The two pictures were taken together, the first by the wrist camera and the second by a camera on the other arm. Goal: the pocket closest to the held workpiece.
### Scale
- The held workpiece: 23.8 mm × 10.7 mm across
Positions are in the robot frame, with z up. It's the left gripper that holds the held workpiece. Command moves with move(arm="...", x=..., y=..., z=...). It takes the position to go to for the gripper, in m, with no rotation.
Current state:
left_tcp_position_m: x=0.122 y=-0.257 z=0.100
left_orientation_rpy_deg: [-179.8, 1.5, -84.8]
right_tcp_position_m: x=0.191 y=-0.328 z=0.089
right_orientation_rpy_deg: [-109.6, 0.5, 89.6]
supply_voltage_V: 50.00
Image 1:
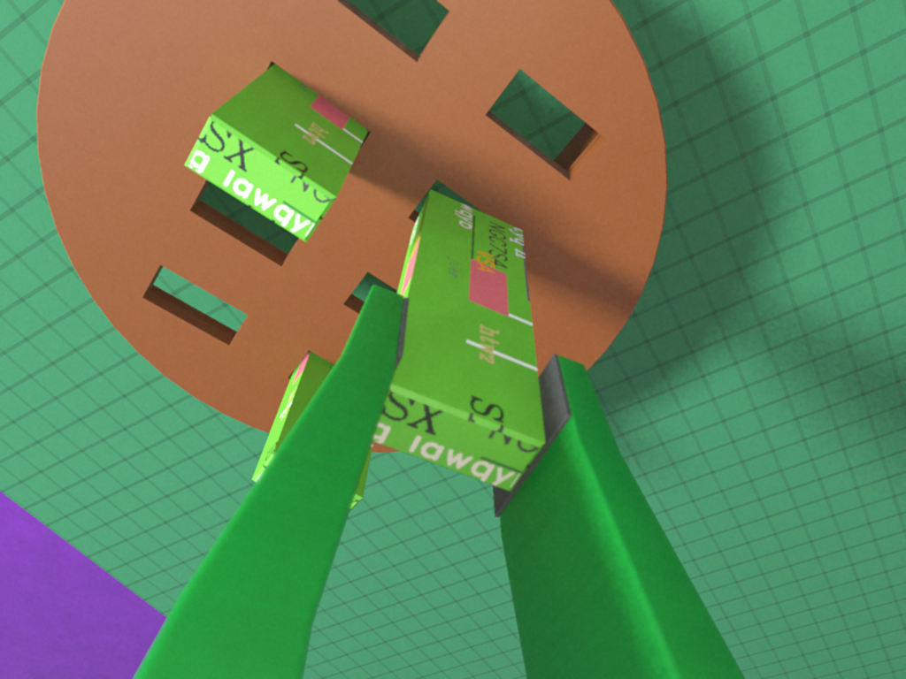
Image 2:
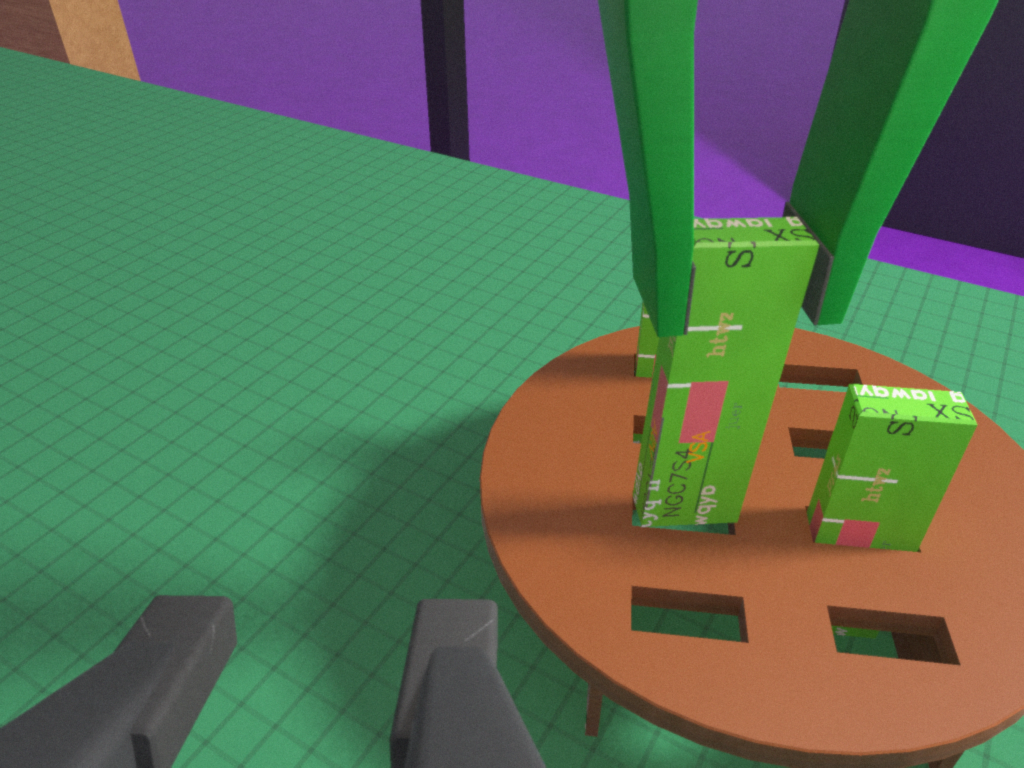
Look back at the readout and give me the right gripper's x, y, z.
x=0.191 y=-0.328 z=0.089
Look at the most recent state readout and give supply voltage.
50.00 V
